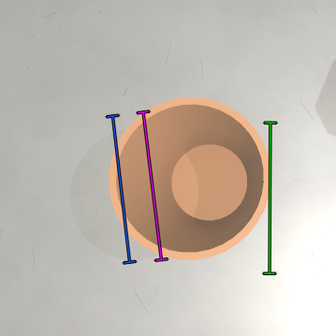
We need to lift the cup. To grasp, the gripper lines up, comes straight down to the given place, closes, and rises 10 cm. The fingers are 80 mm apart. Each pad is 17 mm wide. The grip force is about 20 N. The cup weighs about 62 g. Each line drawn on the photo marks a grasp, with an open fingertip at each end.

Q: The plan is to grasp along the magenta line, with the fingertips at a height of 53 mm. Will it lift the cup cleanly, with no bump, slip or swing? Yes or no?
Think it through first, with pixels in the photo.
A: Open fingertips: (143, 112) and (161, 259)
Way in: clear.
The fingers overlap it by 32 mm from their tips.
Width at the pads: 68 mm
Once gripped, the pads press on it about 20° from head-on.
Weight: about 62 g
Center of mass: (202, 180), 26 mm horizontally from the middle of where it's gripped
The pads can hold that.
Answer: Yes
